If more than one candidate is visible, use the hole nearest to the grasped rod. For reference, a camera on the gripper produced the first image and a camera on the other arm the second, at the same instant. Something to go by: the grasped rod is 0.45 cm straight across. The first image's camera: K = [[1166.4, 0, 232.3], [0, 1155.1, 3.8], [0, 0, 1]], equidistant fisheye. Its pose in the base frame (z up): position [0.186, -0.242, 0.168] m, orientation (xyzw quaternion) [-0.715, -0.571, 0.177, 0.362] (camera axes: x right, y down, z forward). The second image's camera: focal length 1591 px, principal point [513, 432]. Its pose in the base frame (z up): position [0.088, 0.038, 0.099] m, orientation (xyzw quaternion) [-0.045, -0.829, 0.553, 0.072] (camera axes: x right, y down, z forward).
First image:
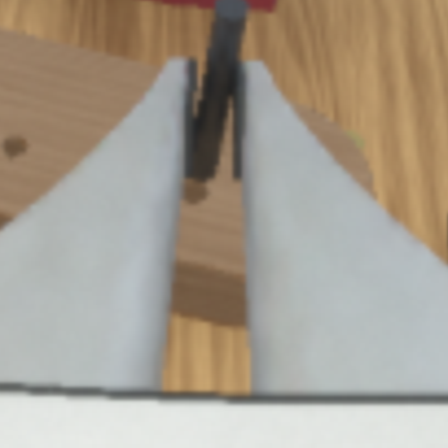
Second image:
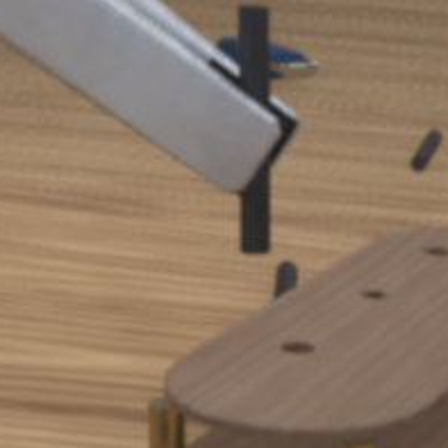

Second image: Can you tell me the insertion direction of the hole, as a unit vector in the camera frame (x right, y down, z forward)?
[-0.07, 0.92, 0.38]
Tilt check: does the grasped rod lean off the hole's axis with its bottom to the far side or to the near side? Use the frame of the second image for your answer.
Near side
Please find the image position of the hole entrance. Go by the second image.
[298, 348]
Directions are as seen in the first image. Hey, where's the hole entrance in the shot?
[192, 190]
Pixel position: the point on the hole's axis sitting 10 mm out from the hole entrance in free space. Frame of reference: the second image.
[299, 284]
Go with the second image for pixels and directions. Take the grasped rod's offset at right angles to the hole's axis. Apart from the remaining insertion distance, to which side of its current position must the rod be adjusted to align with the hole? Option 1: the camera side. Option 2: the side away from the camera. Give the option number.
1
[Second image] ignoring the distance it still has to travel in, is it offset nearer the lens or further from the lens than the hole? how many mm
further from the lens, 2.0 mm
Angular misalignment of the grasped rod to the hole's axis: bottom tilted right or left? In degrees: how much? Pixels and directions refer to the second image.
Right, 1°
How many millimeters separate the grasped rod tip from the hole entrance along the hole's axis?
14.3 mm
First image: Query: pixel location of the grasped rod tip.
[202, 170]
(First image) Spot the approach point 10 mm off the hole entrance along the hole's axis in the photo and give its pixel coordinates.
[200, 153]
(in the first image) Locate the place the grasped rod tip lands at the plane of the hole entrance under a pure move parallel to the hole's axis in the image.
[189, 224]
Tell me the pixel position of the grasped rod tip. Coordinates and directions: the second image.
[255, 251]
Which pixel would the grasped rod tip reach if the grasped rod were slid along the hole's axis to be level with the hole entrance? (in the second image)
[254, 342]
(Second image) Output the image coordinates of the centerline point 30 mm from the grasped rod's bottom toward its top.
[254, 44]
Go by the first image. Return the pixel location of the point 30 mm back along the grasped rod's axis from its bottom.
[227, 34]
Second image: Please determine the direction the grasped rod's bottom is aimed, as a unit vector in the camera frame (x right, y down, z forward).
[-0.05, 0.94, 0.35]
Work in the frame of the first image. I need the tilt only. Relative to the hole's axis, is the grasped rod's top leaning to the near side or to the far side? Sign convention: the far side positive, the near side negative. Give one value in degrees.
-2
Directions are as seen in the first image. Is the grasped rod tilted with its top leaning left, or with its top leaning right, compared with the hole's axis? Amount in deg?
Left, 2°
